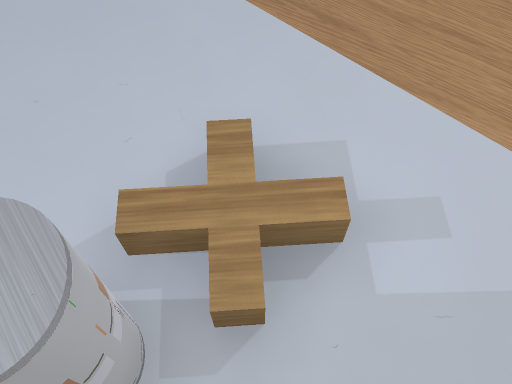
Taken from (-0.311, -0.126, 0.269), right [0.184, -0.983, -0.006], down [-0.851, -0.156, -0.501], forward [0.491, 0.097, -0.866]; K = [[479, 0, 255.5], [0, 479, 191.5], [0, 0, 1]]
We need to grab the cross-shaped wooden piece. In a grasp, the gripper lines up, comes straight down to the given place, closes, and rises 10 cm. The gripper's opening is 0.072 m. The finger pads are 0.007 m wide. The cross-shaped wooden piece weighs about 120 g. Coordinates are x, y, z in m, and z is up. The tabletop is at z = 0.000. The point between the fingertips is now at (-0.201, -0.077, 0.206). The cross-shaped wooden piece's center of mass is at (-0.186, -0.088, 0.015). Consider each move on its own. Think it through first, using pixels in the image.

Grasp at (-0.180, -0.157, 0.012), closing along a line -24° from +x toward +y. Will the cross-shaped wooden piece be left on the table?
Open fingertips: (318, 277) and (377, 185)
Their height above the table: 0.012 m
Way in: clear.
The fingers overlap it by 0.019 m from their tips.
They meet a corner or a slope.
That's too steep for friction to hold.
Answer: Yes.

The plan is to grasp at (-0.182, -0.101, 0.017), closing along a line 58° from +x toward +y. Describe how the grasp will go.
Open fingertips: (212, 178) and (302, 251)
Their height above the table: 0.017 m
Way in: a finger hits the cross-shaped wooden piece at (207, 162).
Answer: A finger hits the cross-shaped wooden piece on the way in.
